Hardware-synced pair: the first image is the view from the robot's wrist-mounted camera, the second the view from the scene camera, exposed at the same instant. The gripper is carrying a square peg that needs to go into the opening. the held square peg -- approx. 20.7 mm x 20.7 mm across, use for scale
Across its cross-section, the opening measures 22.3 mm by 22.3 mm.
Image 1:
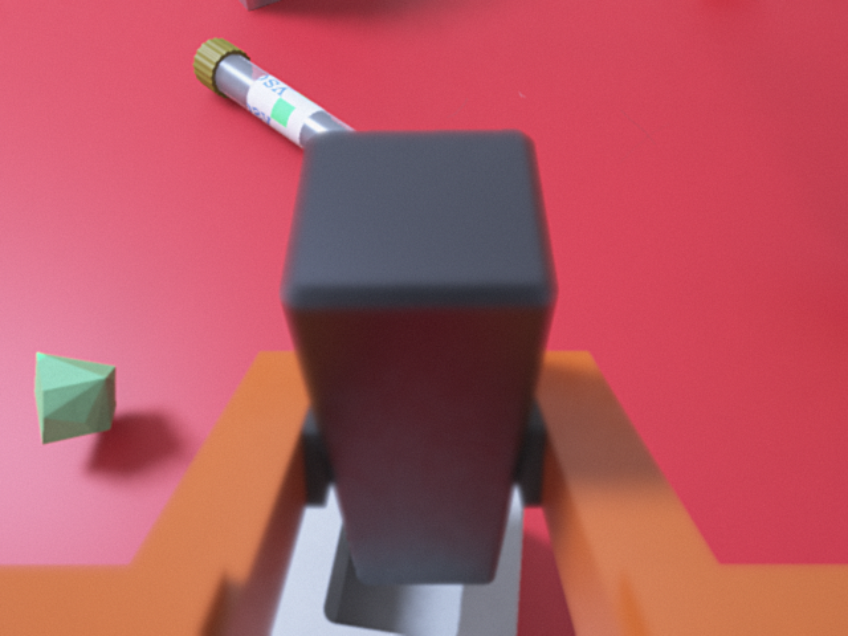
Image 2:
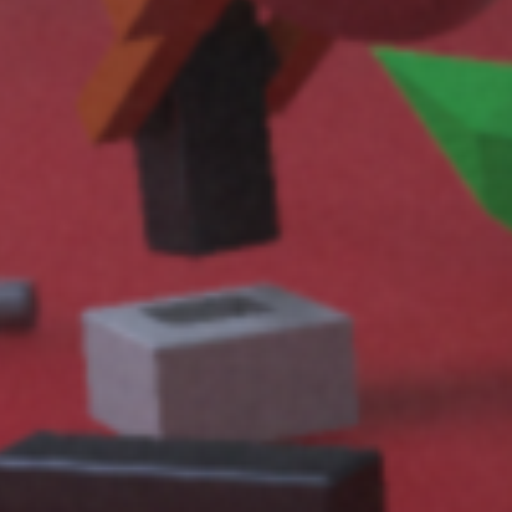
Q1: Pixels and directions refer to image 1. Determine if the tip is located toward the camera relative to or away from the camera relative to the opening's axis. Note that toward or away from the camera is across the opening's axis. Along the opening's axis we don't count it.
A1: Away
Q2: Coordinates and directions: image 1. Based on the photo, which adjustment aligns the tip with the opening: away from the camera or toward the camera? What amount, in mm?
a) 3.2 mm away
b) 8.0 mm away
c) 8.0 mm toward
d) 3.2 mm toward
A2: d
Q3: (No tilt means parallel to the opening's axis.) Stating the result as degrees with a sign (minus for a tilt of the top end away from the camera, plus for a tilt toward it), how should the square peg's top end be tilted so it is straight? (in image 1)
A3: +4°
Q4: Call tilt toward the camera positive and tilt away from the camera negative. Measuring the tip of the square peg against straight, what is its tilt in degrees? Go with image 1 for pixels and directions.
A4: +4°
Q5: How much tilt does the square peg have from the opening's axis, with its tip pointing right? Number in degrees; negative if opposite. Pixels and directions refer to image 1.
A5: 1
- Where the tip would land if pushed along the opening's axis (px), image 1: [426, 541]
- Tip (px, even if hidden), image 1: [426, 519]
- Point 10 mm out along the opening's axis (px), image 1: [397, 544]
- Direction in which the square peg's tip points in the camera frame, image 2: [0.13, 0.96, 0.25]
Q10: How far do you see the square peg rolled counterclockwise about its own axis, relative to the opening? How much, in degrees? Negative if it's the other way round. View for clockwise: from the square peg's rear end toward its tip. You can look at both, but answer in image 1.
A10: 8
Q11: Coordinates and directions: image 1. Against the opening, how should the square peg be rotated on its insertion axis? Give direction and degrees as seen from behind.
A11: Clockwise 8°
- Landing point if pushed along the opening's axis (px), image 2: [217, 303]
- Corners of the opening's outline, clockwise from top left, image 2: [134, 308], [238, 293], [279, 310], [172, 327]
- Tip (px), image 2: [213, 247]
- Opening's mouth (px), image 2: [205, 309]
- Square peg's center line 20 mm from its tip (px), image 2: [202, 146]
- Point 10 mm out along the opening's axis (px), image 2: [202, 260]
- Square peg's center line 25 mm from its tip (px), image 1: [424, 444]
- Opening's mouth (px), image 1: [399, 562]
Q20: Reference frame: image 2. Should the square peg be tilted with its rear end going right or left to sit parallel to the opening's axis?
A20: Right
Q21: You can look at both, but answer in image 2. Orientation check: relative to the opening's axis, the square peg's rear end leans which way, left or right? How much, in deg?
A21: 2° left
